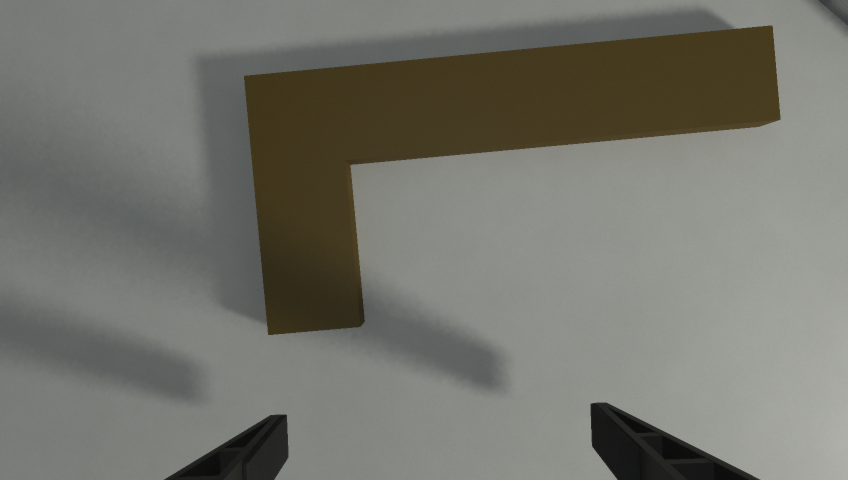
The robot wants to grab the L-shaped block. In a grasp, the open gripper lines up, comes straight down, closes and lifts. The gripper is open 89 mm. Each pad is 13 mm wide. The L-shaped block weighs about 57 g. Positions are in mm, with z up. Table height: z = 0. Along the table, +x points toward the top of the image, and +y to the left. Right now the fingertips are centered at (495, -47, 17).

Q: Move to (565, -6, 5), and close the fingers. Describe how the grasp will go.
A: It's held firmly, and lifts cleanly.

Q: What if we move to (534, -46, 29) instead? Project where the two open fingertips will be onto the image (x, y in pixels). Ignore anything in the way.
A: (273, 311) and (603, 297)

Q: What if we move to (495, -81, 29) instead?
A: (402, 453) and (733, 441)
